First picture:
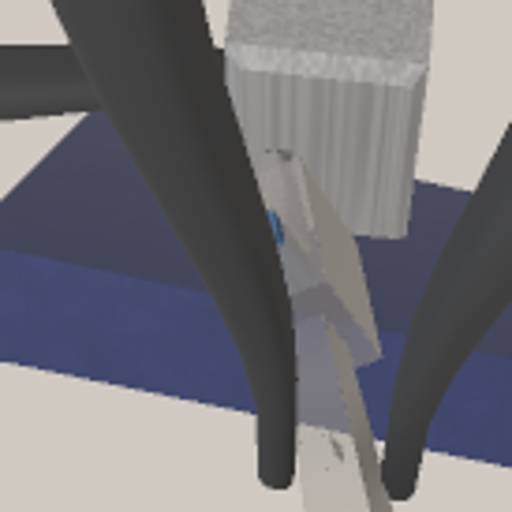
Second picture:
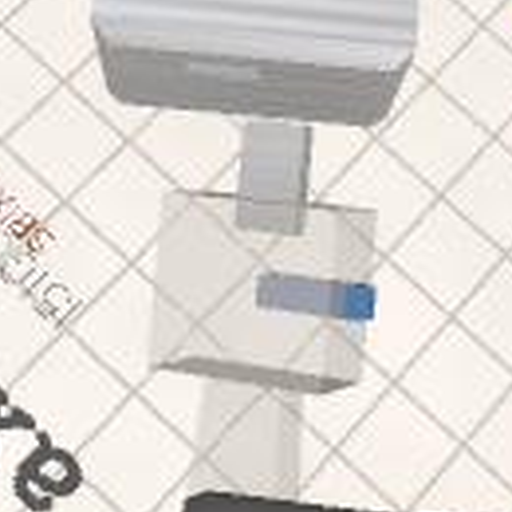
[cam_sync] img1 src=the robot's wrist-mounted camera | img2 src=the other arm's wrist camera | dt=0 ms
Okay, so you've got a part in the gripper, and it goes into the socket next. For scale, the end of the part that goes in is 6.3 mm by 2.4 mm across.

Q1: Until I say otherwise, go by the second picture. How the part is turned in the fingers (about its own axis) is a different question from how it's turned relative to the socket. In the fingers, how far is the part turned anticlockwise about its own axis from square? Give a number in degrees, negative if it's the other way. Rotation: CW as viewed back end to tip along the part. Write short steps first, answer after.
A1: Across its tip, its midline runs from (249, 119) to (309, 125)
Square in the fingers, that would run from (246, 119) to (311, 125)
So it's rolled about 25° anticlockwise
So: +25
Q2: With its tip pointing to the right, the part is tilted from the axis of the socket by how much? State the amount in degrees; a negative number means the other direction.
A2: 0
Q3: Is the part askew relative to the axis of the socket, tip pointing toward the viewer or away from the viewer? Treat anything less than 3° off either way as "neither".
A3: Toward
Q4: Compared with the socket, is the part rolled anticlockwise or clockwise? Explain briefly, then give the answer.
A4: Across its tip, its midline runs from (249, 119) to (309, 125)
Matched to the socket, that would run from (246, 119) to (311, 125)
So it's rolled about 25° anticlockwise
So: Anticlockwise
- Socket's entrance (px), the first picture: (278, 170)
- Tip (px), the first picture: (278, 167)
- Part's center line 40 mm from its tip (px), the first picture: (338, 454)
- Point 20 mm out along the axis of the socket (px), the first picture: (263, 303)
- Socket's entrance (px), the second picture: (223, 70)
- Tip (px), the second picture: (278, 122)
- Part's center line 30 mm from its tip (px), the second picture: (249, 432)
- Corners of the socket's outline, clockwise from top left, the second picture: (186, 61), (260, 68), (259, 78), (186, 71)
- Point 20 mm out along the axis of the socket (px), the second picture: (203, 275)
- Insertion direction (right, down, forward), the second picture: [0.08, -0.97, 0.25]
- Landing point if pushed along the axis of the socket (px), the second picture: (282, 76)
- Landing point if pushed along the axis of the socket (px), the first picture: (281, 137)
